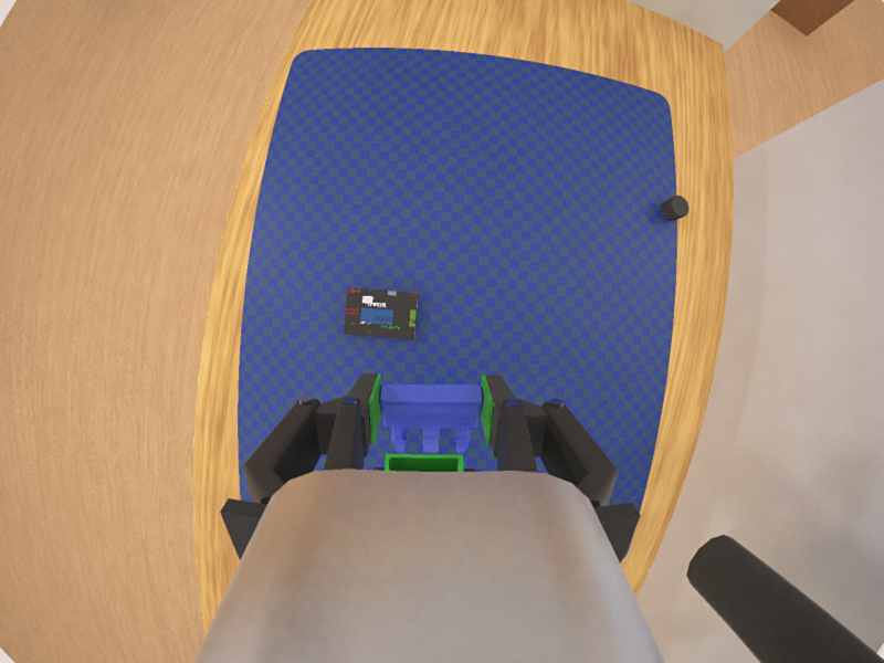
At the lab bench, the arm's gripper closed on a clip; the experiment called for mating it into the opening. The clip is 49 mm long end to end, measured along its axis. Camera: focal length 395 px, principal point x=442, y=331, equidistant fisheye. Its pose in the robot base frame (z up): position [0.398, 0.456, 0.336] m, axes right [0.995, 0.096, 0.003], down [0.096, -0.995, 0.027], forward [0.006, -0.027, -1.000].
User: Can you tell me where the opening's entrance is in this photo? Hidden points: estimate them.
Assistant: x=424, y=464
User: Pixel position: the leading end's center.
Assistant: x=430, y=446
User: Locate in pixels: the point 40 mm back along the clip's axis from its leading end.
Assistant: x=431, y=405
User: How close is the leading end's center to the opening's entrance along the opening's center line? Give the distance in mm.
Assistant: 20.5 mm
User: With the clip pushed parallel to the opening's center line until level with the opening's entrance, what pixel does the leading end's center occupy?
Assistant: x=430, y=462
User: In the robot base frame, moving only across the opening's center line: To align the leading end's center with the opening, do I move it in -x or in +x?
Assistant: -x
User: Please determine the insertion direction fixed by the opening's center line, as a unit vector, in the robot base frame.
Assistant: [0.04, -0.68, -0.74]
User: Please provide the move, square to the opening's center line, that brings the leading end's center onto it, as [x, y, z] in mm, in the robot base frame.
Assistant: [-3.3, -1.1, 0.8]
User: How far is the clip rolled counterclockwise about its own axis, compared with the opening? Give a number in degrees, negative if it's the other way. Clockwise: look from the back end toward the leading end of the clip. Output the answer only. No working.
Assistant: 0
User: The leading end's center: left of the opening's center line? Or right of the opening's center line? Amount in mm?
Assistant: Right, 3.4 mm
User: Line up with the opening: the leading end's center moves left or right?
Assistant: Left
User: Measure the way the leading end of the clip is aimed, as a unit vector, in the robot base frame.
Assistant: [0.04, -0.68, -0.74]
